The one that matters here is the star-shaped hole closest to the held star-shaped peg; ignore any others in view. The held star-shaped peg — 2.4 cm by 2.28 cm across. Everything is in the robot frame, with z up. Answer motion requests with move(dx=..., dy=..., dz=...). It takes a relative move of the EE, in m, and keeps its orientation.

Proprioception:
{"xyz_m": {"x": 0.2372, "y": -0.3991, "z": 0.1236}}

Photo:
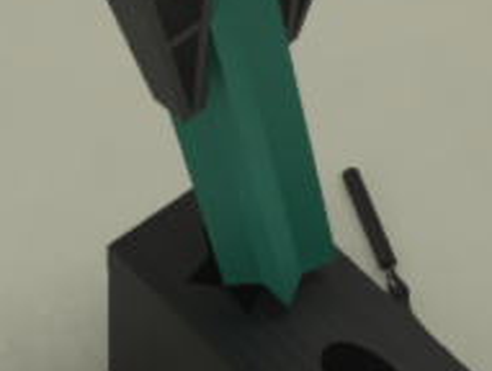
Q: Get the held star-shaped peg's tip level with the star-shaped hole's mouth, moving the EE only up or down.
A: move(dx=0.0000, dy=0.0000, dz=-0.0034)
